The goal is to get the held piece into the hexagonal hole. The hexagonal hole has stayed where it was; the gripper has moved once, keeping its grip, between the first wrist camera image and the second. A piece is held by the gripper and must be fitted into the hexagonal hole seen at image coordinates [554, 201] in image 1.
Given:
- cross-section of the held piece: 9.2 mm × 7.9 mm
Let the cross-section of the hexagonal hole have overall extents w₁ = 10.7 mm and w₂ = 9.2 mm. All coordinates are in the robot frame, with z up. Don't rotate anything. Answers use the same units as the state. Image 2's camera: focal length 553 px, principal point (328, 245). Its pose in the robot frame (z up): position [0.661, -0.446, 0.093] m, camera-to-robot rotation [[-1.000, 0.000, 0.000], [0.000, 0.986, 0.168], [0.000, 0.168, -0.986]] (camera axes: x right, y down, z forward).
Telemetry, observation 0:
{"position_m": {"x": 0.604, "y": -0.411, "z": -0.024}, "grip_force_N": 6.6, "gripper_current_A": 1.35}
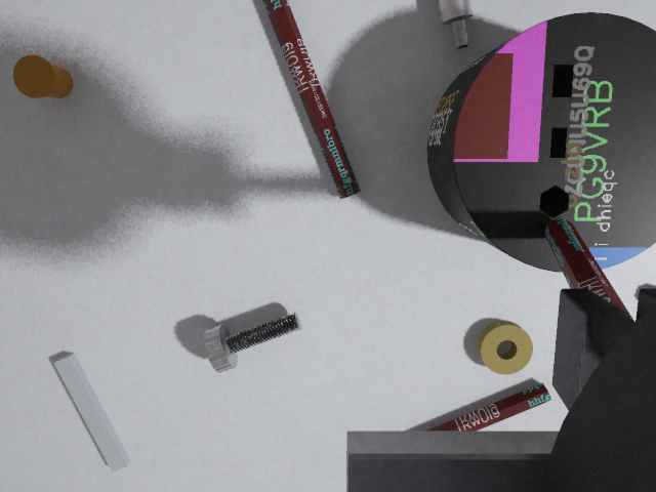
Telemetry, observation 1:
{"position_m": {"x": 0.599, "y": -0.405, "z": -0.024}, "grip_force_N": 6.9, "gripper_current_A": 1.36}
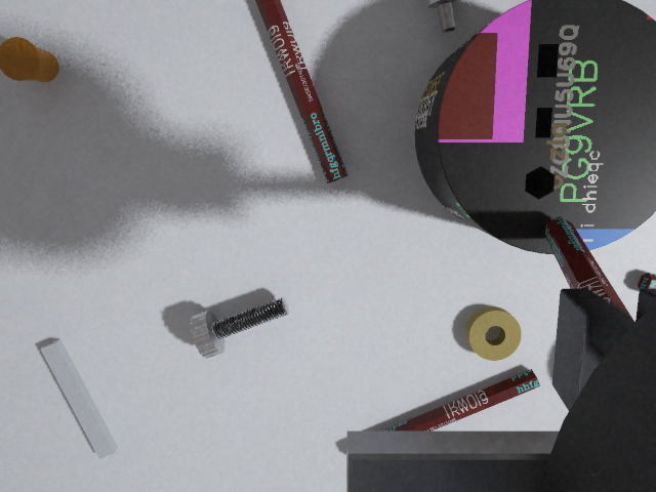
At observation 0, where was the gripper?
{"x": 0.604, "y": -0.411, "z": -0.024}
